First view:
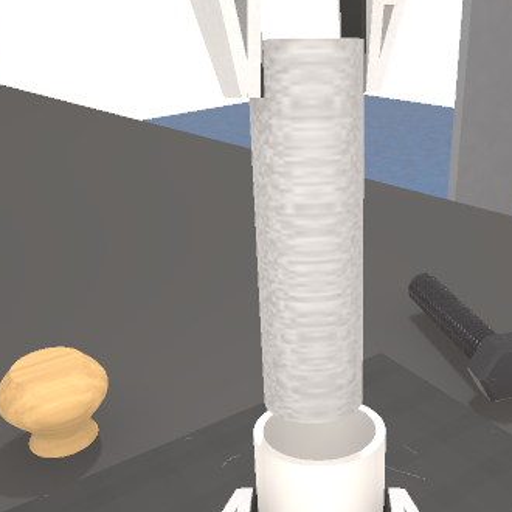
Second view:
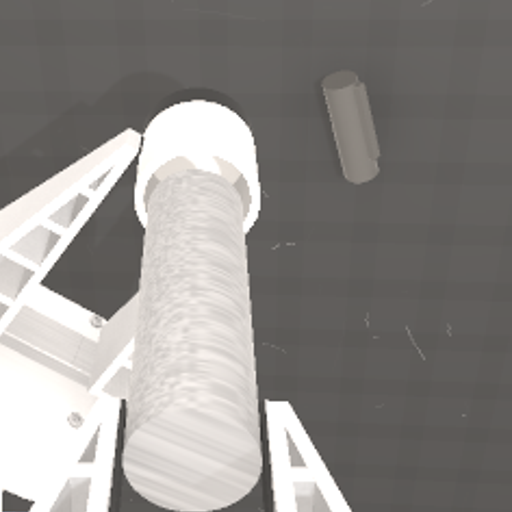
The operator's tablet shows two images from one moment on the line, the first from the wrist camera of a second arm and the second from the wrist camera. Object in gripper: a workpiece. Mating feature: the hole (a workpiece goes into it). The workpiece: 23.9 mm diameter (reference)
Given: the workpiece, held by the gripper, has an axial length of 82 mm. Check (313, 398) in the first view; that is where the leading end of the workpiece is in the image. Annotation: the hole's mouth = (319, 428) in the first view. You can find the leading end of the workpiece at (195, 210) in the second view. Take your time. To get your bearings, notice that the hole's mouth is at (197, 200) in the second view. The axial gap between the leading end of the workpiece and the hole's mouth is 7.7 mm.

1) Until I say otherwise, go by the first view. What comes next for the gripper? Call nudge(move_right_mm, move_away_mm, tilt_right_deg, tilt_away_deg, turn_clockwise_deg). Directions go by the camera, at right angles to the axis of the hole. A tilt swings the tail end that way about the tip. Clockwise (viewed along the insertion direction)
nudge(1.3, -1.0, 0, 0, 0)
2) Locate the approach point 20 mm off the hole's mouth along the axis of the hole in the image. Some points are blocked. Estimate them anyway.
(318, 354)
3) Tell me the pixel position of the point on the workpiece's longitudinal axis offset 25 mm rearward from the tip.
(311, 302)
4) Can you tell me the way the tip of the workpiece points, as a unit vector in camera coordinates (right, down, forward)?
[0.02, 0.94, 0.33]
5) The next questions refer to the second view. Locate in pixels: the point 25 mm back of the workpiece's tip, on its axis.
(194, 269)
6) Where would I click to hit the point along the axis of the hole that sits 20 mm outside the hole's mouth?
(197, 243)
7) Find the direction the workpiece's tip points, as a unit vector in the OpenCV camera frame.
[0.02, -0.45, 0.89]
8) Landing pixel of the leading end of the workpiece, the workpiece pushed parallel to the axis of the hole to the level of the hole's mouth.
(195, 195)
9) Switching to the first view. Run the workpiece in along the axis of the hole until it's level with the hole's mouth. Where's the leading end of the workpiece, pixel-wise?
(314, 426)
